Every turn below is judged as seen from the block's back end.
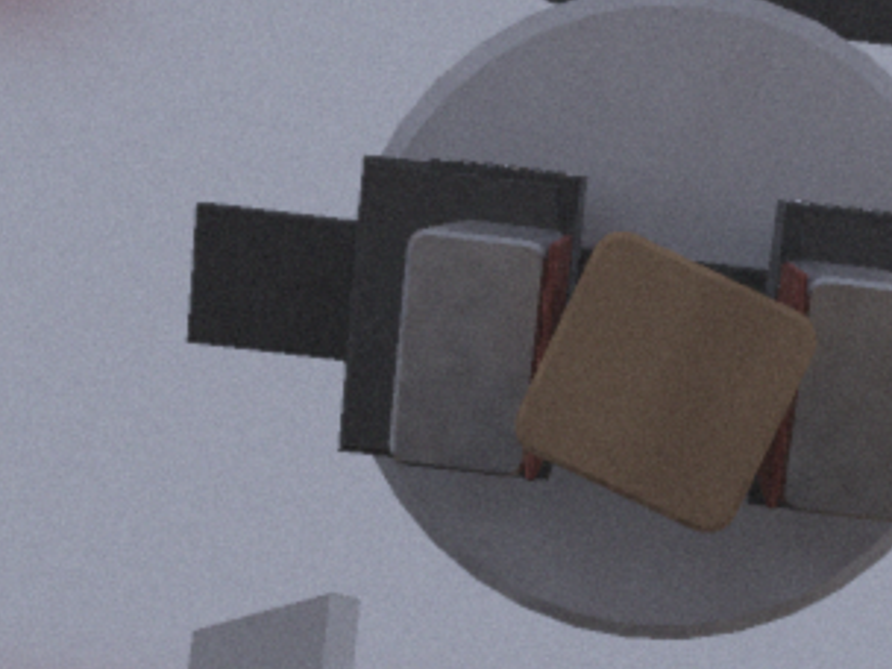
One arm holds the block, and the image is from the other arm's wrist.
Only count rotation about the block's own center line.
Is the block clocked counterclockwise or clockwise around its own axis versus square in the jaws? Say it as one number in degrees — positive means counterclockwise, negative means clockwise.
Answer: +18.7
